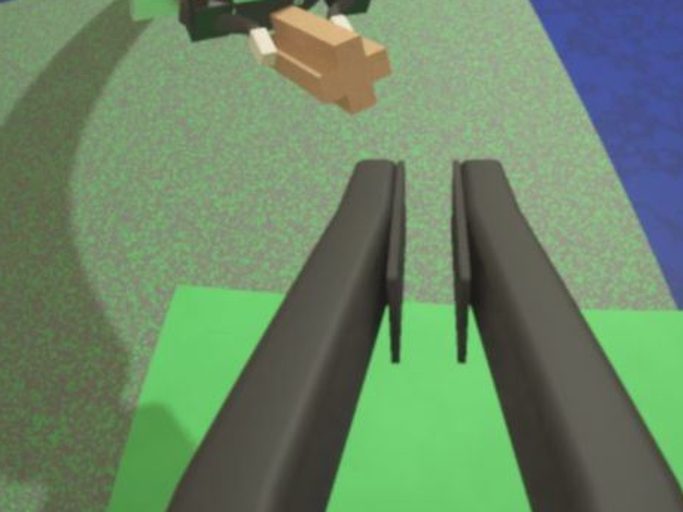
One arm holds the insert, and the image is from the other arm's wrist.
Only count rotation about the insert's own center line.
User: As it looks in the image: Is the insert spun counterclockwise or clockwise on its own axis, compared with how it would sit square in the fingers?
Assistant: Counterclockwise
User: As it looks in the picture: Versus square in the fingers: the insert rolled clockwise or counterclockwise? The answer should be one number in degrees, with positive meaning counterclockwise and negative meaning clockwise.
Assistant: 13.0
